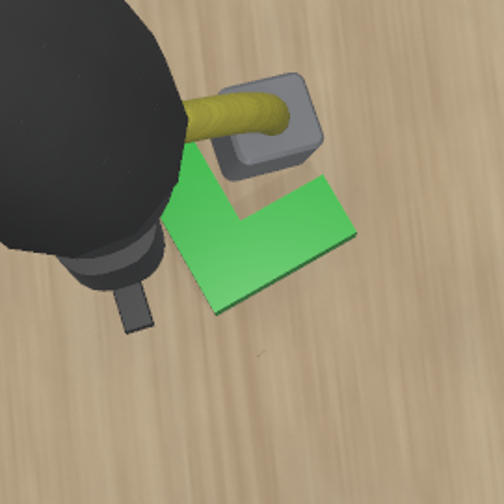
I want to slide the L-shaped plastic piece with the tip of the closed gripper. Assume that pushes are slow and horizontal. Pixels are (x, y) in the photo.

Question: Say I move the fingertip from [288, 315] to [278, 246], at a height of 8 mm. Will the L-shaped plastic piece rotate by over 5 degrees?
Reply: Yes.
